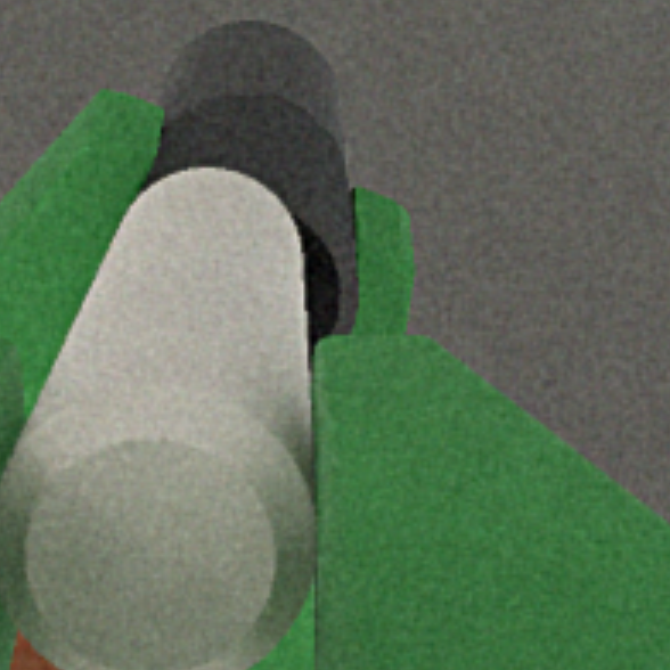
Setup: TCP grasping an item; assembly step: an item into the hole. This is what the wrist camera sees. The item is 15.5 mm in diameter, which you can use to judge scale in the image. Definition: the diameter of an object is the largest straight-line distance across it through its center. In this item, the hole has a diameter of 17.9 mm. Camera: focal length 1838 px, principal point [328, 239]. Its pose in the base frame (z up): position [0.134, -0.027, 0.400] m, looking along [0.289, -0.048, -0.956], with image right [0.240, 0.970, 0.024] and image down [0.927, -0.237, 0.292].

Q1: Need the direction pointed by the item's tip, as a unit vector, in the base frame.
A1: [0.10, -0.03, -0.99]
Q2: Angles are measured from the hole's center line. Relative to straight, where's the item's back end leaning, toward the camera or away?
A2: It's leaning toward the camera.
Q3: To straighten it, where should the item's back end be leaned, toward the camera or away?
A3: It should be leaned away from the camera.
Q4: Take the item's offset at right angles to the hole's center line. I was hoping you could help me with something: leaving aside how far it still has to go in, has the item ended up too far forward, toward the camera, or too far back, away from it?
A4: forward
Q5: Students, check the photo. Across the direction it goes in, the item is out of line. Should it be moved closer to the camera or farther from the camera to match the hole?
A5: Farther
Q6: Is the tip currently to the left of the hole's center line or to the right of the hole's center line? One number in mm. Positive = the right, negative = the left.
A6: -2.9
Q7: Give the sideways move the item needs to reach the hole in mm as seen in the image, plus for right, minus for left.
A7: +2.9 mm
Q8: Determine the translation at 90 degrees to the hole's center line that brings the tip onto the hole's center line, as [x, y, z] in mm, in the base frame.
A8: [6.5, 0.8, -0.5]
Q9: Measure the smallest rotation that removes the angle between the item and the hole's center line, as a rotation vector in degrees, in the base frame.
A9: [3, 10, 0]
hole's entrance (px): [239, 295]
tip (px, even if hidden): [209, 255]
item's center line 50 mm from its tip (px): [175, 428]
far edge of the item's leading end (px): [203, 322]
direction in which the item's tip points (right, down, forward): [-0.03, -0.19, 0.98]
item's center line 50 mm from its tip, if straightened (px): [176, 574]
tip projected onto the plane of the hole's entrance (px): [211, 231]
